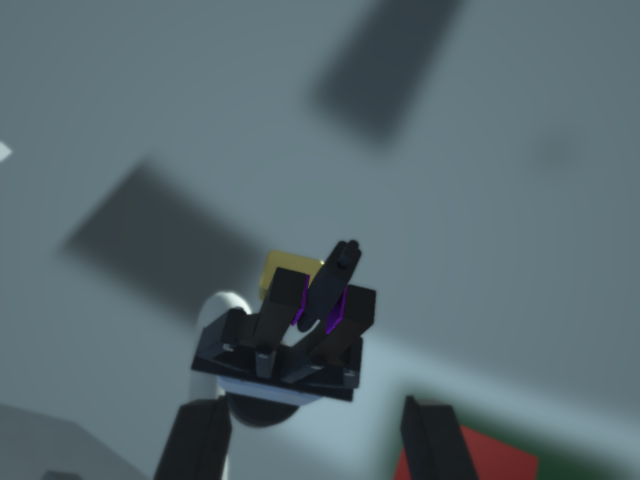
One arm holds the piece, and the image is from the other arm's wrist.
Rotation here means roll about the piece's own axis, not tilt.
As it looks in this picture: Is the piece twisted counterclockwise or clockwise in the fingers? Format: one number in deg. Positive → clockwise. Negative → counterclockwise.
16
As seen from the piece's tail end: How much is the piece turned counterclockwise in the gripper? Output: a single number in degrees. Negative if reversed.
16
